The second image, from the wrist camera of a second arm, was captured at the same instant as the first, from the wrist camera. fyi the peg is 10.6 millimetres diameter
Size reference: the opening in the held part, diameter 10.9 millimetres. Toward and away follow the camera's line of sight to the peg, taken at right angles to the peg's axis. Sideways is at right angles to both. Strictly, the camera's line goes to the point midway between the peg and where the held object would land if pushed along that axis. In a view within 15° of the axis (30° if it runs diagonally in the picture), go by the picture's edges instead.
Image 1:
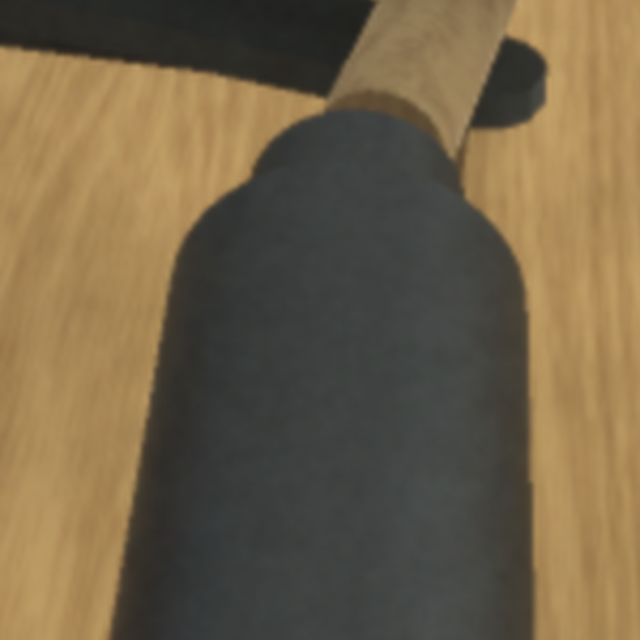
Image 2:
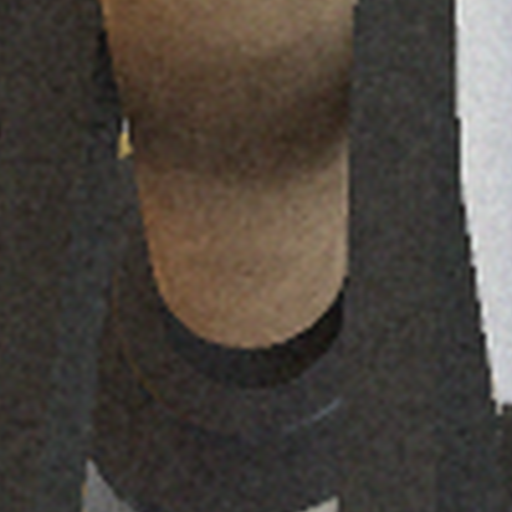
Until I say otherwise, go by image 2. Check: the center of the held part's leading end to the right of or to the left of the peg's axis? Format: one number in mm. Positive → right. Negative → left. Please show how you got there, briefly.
Leading end at (253, 290), peg at (250, 250)
Gap along the axis ≈ 6.8 mm
Pushed straight on, it lands at (250, 251)
Its miss has a component of 0.2 px left
Scale that way ≈ 18.55 px/mm
Offset = 0.2 / 18.55 = 0.0 mm
So: 0.0
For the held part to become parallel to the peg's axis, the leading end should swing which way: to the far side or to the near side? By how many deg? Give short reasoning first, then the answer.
Leading end at (253, 290)
50 mm back along its center line: (227, 361)
If it were straight, that would be at (270, 494)
The difference has a component of 133.1 px to the far side
At about 13.31 px/mm, that's 133.1 / 13.31 = 10.0 mm
Its rear end leans asin(10.0 / 50) = 12° that way, so its leading end points to the near side
So: 12° to the far side
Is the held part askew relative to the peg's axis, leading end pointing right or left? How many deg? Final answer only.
3° right
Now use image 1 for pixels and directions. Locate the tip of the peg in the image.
(379, 155)
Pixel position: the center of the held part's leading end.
(357, 201)
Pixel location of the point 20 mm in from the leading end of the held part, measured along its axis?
(344, 379)
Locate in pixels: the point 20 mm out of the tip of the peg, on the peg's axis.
(313, 299)
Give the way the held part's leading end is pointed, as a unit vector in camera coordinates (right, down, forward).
[-0.01, -0.74, 0.67]
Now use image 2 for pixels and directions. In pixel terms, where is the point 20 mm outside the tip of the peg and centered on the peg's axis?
(259, 354)
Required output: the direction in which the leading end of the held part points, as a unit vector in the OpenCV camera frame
[0.12, -0.32, -0.94]
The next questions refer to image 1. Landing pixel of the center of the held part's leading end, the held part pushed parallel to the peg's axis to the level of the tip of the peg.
(378, 155)
